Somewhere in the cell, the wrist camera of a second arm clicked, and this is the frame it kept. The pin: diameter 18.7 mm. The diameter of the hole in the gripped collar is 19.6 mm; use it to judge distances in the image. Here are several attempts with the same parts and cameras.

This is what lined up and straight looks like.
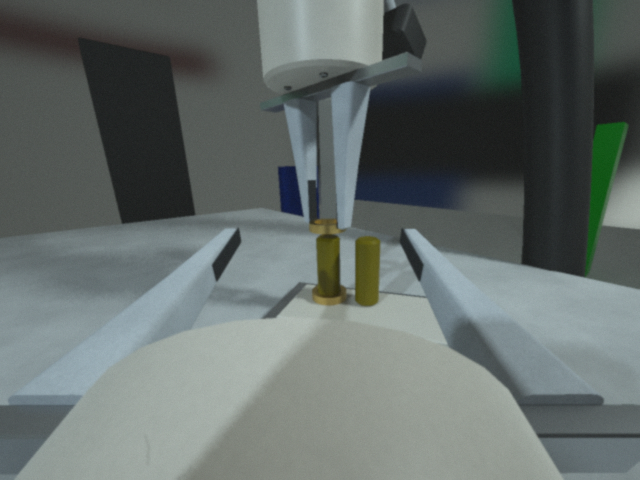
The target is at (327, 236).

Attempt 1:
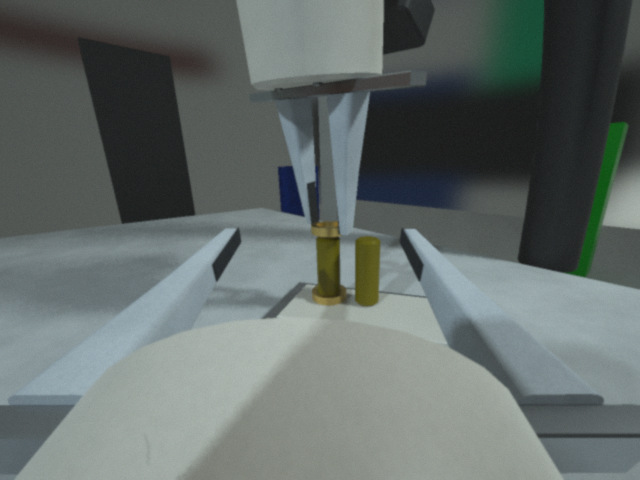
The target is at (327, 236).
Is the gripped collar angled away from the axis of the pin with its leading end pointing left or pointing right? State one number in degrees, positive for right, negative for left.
0
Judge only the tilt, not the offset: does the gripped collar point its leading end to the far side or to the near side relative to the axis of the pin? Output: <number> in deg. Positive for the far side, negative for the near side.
0
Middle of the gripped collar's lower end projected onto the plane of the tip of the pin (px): (329, 235)

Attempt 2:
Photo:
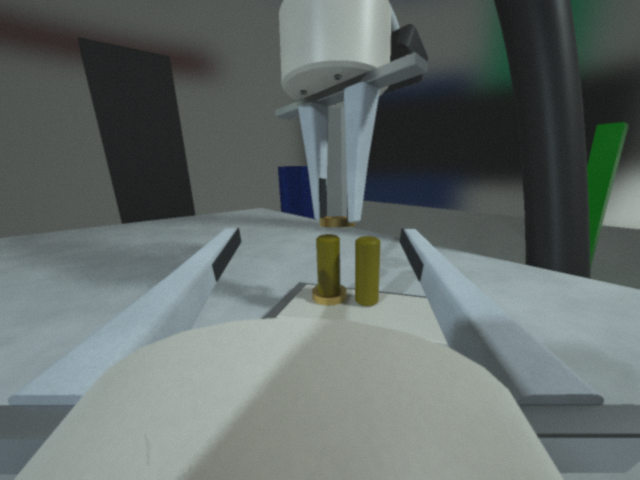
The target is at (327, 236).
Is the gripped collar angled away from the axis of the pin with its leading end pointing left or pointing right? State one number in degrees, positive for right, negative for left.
-1
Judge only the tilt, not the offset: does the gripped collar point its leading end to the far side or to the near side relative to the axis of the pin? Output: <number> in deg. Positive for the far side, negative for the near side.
-6
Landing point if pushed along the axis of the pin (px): (337, 233)

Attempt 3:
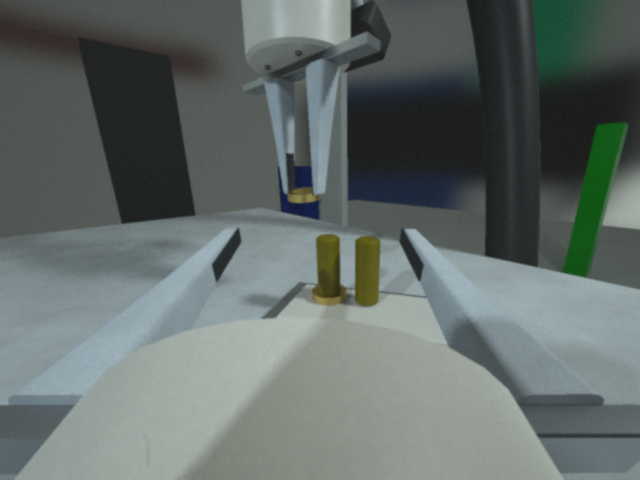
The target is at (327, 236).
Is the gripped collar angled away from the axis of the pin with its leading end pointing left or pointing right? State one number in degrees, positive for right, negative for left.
+3
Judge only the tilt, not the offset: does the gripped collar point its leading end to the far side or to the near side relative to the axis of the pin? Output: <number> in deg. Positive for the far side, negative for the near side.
+7
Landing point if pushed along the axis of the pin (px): (306, 229)

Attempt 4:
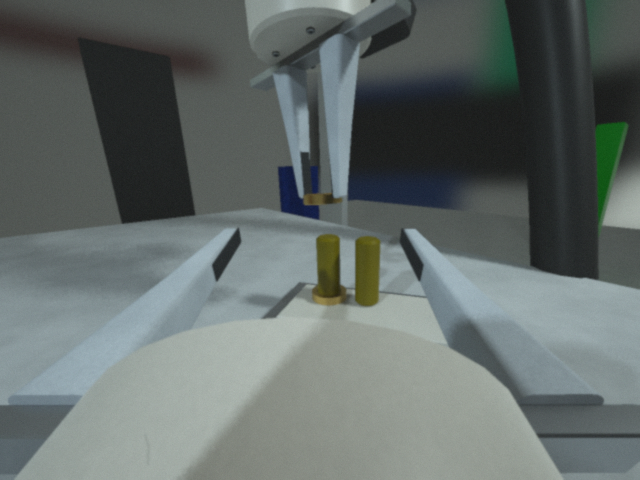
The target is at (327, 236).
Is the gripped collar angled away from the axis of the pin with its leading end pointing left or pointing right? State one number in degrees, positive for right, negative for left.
+2
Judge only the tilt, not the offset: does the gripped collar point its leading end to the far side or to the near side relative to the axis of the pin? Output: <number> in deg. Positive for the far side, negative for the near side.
-3
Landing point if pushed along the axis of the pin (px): (324, 237)

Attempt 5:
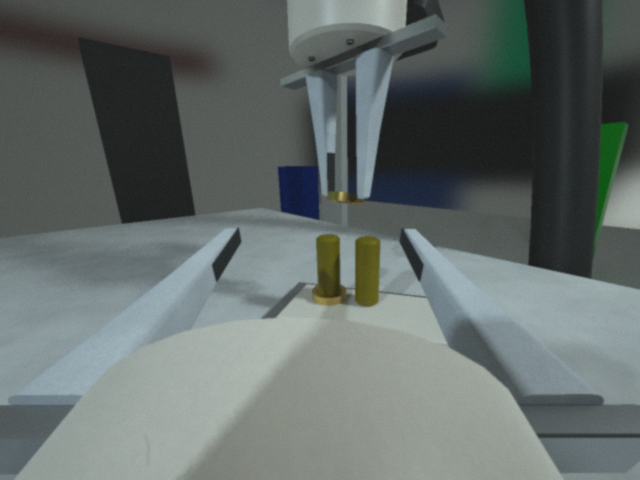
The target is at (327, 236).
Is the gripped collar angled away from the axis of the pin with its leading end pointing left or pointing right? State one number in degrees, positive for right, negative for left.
-7
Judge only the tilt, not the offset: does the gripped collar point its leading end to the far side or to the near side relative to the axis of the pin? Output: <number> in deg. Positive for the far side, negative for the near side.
-9
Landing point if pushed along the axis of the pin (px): (345, 233)

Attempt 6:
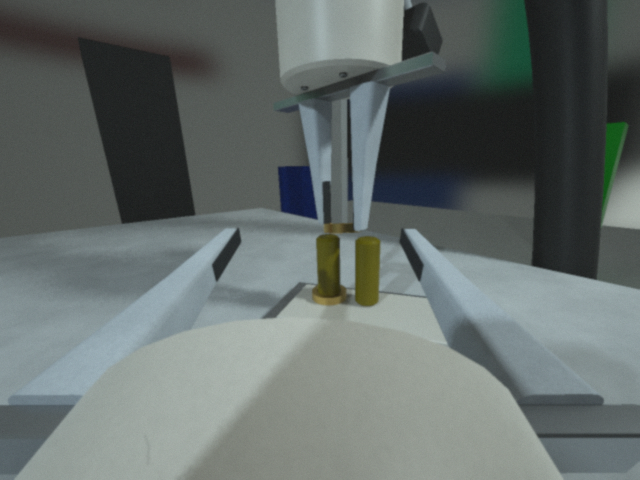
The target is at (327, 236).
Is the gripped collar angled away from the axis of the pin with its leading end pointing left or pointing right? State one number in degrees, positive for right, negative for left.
0
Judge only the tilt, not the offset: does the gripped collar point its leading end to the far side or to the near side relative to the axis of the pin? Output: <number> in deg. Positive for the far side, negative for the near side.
-10
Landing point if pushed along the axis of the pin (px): (342, 237)

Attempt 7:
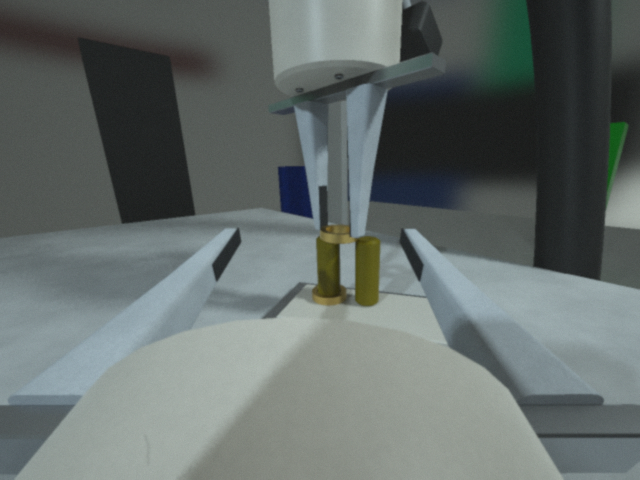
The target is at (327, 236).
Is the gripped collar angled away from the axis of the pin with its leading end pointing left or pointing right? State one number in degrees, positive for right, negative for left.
-2
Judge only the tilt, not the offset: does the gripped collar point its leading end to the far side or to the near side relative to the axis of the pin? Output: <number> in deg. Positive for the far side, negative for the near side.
+3
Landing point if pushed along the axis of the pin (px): (339, 239)
